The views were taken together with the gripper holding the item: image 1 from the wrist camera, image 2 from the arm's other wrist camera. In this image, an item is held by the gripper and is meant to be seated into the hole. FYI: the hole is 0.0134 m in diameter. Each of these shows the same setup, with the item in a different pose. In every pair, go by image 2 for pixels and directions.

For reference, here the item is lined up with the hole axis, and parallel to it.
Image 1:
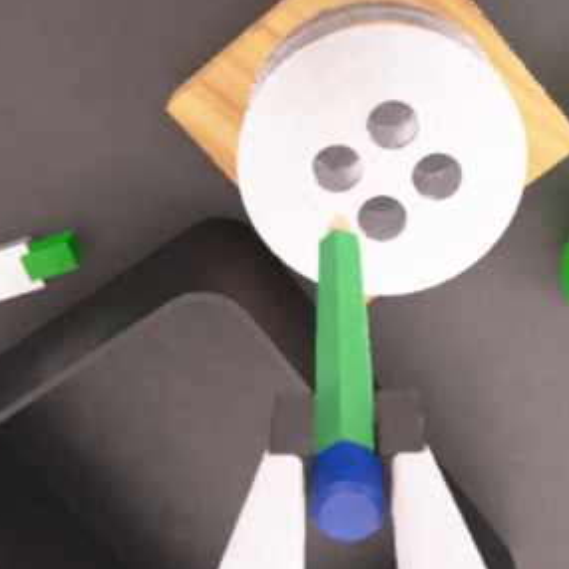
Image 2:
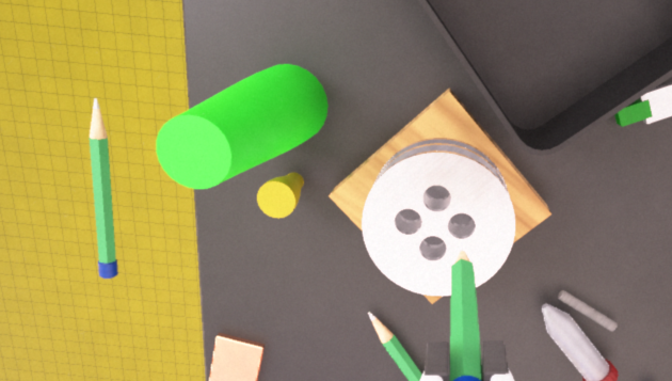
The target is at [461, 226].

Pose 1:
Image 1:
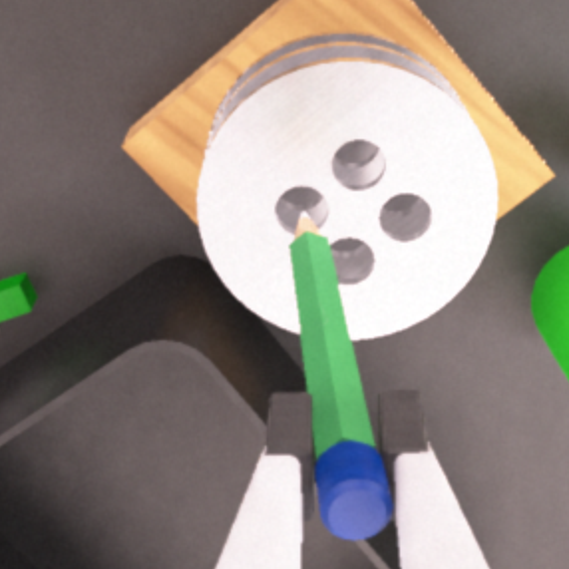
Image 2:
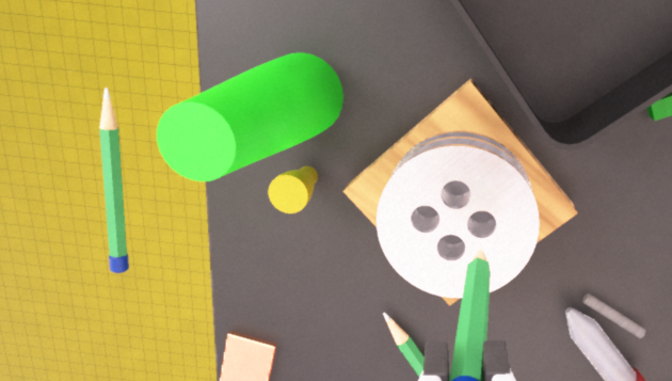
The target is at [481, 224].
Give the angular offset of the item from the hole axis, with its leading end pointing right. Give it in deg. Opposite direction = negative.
2.7
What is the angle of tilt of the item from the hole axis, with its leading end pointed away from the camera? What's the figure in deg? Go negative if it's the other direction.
-0.2
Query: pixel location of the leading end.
[481, 247]
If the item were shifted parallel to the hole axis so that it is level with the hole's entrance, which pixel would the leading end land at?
[481, 235]

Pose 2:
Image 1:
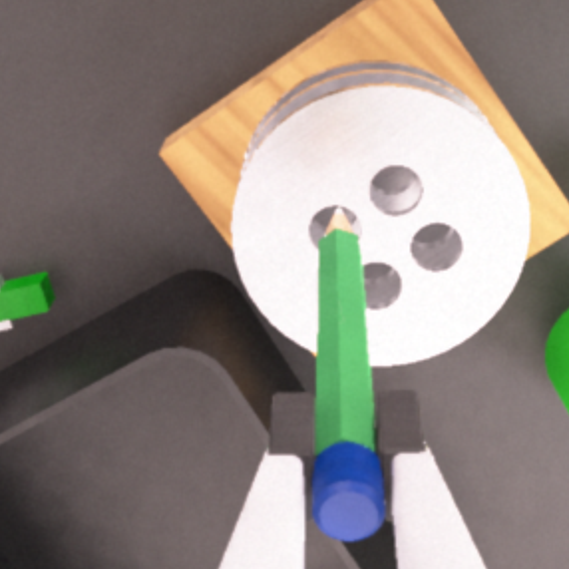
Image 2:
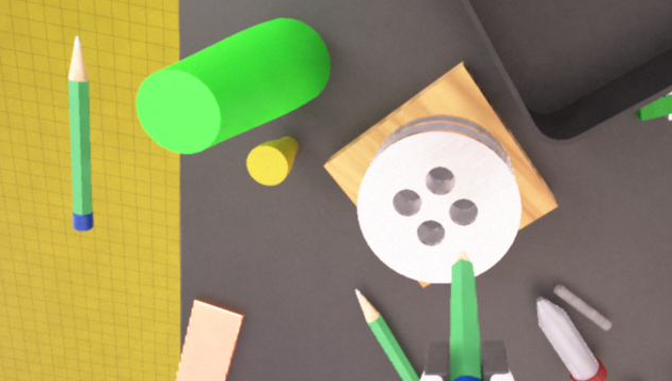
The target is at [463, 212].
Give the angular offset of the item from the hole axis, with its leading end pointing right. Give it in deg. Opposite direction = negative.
-0.9
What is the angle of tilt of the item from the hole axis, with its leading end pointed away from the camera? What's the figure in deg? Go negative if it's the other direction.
3.3
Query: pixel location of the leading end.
[462, 248]
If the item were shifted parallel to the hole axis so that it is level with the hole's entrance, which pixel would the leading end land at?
[462, 234]

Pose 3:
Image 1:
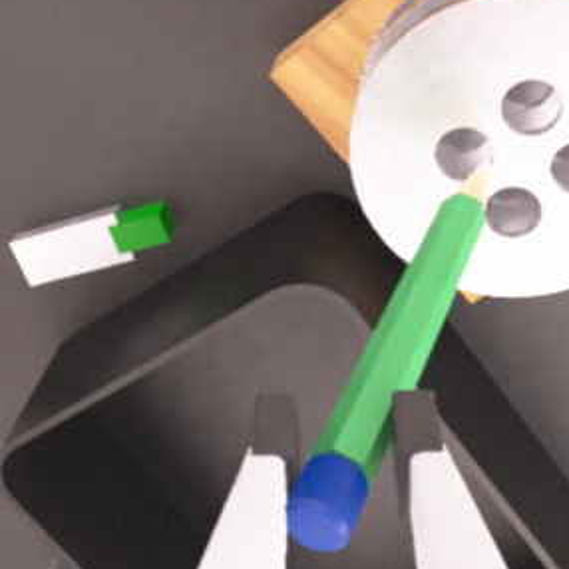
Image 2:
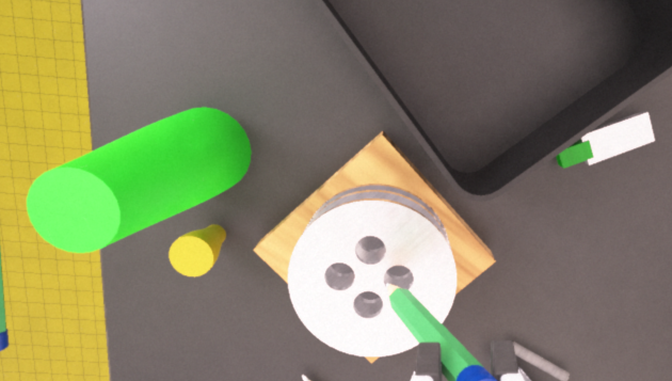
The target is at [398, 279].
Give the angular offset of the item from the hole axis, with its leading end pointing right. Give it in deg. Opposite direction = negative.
-14.7
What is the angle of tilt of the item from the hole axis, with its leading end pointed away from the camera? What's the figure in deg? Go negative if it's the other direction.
7.1
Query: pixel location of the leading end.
[387, 284]
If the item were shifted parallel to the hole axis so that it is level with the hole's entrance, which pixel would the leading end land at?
[387, 280]

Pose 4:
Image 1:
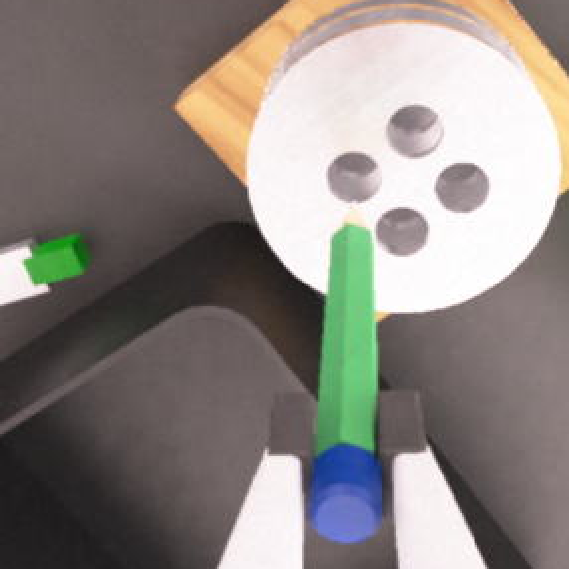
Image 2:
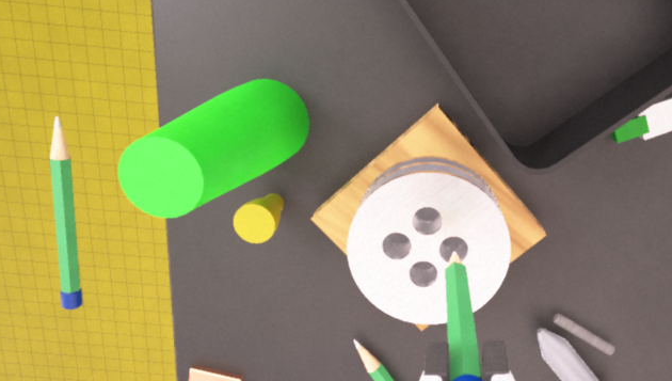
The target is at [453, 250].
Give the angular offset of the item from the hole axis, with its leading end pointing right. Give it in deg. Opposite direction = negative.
0.0
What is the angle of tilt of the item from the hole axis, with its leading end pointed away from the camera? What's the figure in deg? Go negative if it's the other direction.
0.0
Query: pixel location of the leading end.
[454, 252]
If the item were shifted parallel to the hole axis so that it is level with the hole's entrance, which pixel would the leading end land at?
[453, 244]

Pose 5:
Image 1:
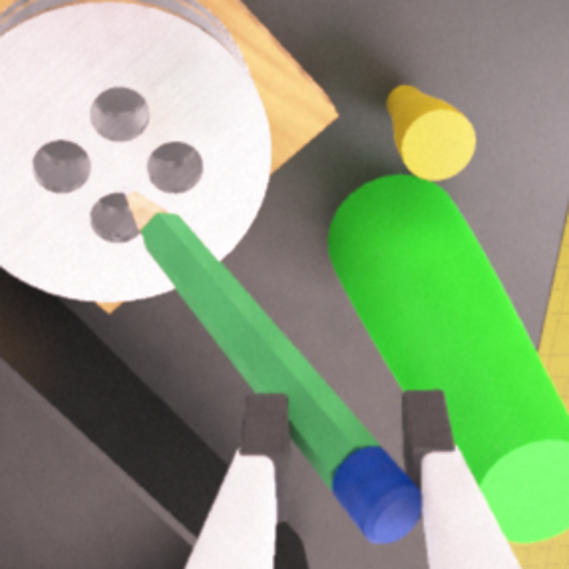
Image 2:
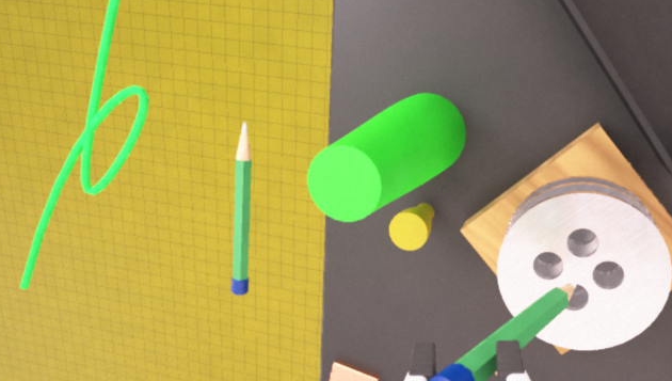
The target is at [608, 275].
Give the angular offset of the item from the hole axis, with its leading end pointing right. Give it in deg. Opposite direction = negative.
18.3
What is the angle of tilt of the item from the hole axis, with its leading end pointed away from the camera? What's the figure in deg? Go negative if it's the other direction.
8.7
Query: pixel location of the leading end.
[575, 284]
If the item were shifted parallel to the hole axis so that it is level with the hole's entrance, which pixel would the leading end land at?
[574, 272]
